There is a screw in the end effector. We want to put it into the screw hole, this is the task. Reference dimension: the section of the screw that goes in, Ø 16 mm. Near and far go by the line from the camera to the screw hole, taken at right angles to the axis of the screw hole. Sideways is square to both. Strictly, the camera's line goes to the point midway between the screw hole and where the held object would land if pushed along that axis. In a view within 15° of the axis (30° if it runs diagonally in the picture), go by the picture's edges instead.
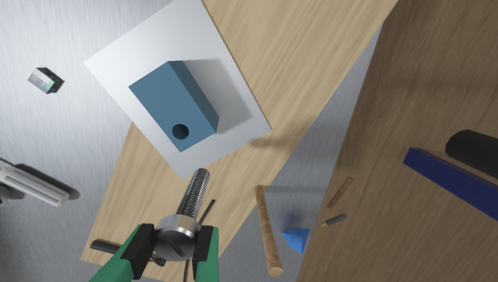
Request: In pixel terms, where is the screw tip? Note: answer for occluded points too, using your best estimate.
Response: (202, 174)
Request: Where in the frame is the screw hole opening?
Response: (180, 131)
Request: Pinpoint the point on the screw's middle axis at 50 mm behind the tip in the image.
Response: (188, 208)
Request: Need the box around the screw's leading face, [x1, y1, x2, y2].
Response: [195, 168, 209, 180]
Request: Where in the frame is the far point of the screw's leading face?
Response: (199, 179)
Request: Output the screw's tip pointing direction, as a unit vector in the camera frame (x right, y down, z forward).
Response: [-0.01, -0.39, 0.92]
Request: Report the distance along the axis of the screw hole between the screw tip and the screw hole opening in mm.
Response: 20.1 mm
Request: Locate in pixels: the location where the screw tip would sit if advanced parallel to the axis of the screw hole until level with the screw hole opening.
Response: (204, 164)
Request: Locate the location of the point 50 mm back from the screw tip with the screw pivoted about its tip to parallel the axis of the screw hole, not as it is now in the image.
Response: (193, 208)
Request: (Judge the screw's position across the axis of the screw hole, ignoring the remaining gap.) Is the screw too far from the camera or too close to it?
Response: Too far from the camera, by 25.4 mm.
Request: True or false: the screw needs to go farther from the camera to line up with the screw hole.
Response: False
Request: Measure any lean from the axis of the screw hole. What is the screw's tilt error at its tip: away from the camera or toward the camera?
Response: The tip is off by 2° toward the camera.
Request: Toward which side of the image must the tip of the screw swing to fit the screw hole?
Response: Left
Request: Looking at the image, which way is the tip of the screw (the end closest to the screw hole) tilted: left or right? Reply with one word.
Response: right
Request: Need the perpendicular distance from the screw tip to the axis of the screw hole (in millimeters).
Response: 44.3 mm
